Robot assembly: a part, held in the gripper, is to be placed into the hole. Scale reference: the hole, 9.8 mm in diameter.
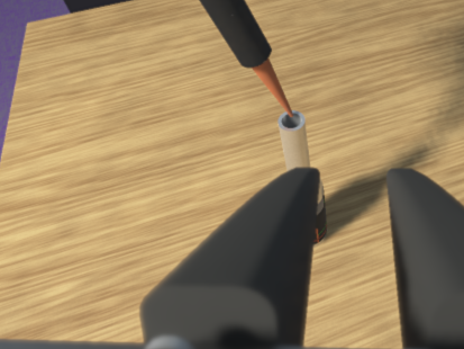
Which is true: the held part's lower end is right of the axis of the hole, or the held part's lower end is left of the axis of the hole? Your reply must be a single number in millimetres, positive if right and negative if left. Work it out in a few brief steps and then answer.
Tip at (292, 115), hole at (291, 120)
Gap along the axis ≈ 0.4 mm
Pushed straight in, it lands at (292, 116)
Its miss has a component of 1.2 px right
Scale that way ≈ 2.06 px/mm
Offset = 1.2 / 2.06 = 0.6 mm
Answer: +0.6
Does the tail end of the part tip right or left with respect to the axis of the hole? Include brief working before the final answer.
Tip at (292, 115)
50 mm back along its center line: (246, 40)
If it were straight, that would be at (280, 35)
The difference has a component of 34.0 px left
At about 2.46 px/mm, that's 34.0 / 2.46 = 13.8 mm
Its tail end leans asin(13.8 / 50) = 16° that way, so its tip points right
Answer: Left
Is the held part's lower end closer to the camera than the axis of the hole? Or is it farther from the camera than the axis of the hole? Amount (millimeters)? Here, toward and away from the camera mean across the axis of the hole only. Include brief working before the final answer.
Tip at (292, 115), hole at (291, 120)
Gap along the axis ≈ 0.4 mm
Pushed straight in, it lands at (292, 116)
Its miss has a component of 4.2 px farther from the camera
Scale that way ≈ 1.55 px/mm
Offset = 4.2 / 1.55 = 2.7 mm
Answer: 2.7 mm farther
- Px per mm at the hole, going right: 2.1
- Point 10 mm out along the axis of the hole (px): (289, 106)
